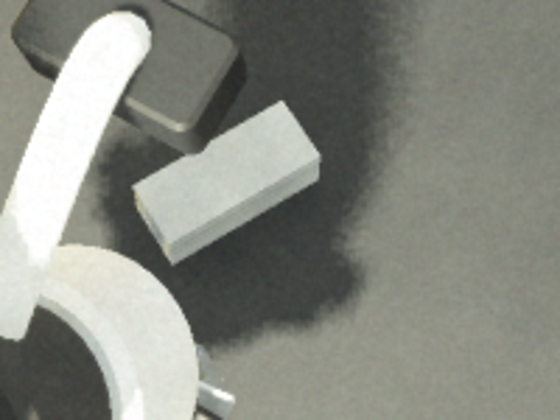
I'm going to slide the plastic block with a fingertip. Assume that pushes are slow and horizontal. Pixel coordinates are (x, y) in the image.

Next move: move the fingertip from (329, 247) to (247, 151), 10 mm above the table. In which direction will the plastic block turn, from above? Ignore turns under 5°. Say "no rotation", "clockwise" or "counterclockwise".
counterclockwise
